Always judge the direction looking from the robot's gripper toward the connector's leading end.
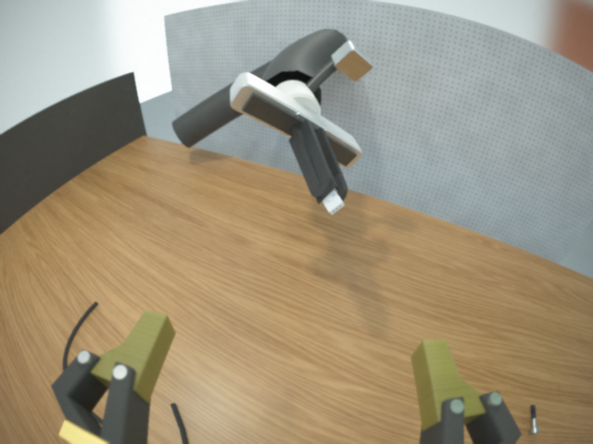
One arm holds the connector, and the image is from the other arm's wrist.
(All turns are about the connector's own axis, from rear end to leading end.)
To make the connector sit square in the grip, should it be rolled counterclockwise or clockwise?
Clockwise
